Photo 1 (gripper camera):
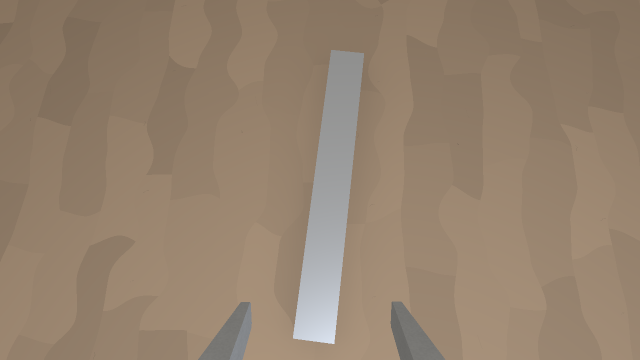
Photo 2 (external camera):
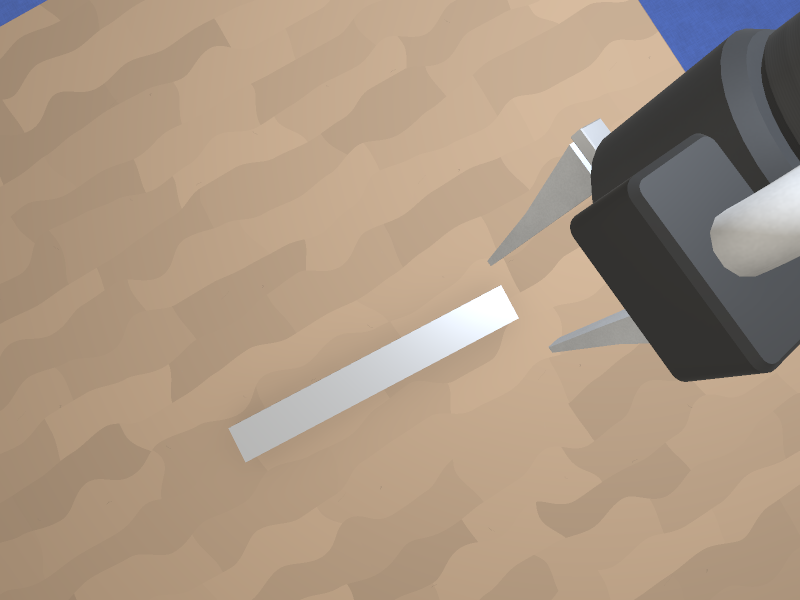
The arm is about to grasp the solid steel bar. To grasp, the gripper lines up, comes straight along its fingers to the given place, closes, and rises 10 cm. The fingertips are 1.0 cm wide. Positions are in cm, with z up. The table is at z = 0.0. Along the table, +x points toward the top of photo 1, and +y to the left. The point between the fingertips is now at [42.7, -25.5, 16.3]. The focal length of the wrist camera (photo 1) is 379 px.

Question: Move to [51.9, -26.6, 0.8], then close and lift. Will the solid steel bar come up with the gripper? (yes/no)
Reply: yes
